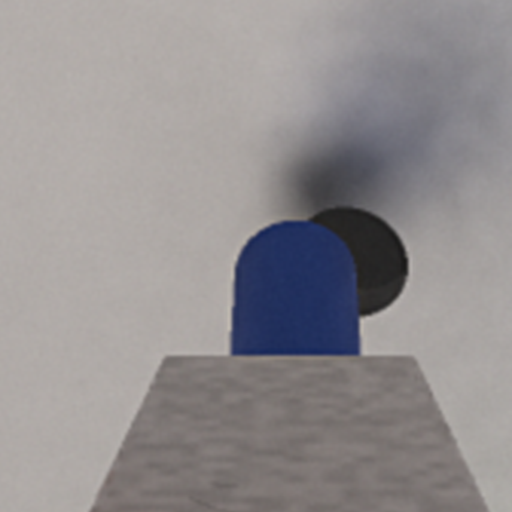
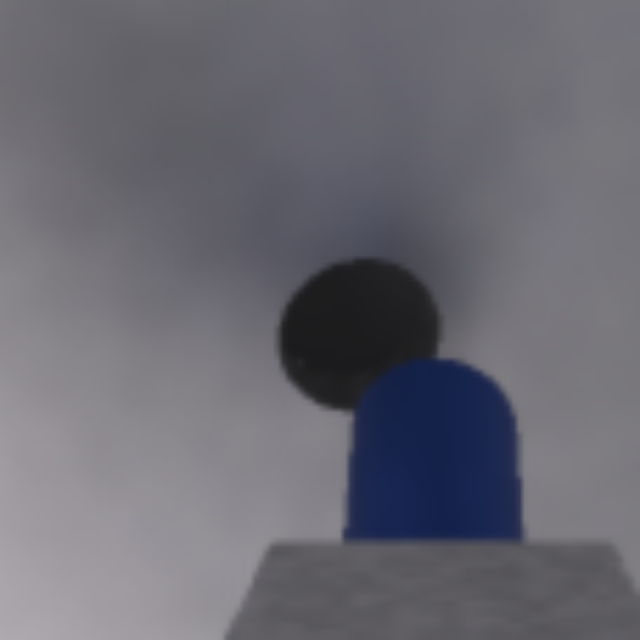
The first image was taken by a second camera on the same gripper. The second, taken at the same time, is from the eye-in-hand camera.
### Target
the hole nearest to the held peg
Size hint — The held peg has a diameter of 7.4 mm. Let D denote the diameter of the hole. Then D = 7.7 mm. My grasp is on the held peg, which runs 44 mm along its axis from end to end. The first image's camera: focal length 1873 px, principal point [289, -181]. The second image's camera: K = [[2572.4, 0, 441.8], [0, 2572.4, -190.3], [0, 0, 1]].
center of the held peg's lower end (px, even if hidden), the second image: [434, 423]
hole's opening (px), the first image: [349, 262]
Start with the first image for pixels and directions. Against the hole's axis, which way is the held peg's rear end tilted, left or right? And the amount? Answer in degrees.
11° right
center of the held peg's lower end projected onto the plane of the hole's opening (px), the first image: [310, 230]
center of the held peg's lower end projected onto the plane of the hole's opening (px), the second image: [412, 370]
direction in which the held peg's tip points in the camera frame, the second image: [0.00, -0.24, 0.97]
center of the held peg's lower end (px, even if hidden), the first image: [295, 268]
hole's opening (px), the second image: [359, 335]
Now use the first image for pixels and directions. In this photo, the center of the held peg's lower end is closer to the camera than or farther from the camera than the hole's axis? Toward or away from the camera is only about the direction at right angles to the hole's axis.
closer
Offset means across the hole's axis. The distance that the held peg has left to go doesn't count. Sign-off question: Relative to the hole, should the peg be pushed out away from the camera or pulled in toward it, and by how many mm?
Out away from the camera, 1.1 mm
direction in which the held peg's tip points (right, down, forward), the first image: [0.00, -0.24, 0.97]
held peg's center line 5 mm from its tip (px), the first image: [295, 307]
